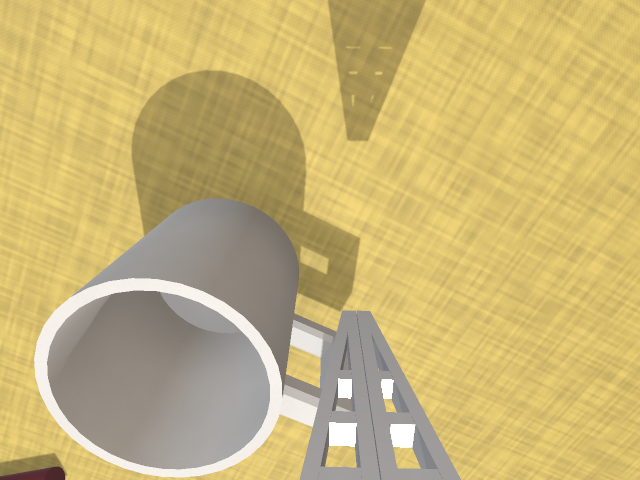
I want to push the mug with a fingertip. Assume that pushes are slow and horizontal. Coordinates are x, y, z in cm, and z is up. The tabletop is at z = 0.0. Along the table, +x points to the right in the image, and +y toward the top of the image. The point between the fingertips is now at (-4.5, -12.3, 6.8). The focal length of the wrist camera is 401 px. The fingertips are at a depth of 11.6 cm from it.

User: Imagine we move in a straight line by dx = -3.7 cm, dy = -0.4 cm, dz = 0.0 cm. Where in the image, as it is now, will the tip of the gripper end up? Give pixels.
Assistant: (228, 327)

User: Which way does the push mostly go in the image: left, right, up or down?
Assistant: left

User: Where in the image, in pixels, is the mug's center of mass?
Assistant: (219, 314)

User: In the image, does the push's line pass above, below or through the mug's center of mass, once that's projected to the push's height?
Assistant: Above it

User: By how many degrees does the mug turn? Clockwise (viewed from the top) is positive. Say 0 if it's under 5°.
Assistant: -15

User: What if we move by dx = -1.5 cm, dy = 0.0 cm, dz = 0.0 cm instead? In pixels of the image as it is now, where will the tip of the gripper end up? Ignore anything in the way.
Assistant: (303, 317)

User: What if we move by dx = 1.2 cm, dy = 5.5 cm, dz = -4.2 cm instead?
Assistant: (387, 110)

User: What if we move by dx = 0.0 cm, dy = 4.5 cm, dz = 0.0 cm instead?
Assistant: (361, 162)

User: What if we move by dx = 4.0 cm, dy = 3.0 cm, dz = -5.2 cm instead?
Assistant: (453, 176)

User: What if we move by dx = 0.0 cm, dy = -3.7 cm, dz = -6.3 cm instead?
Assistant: (343, 313)

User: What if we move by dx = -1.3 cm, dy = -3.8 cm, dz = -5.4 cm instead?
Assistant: (315, 327)

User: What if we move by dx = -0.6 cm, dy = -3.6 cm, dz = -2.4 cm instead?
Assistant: (333, 365)
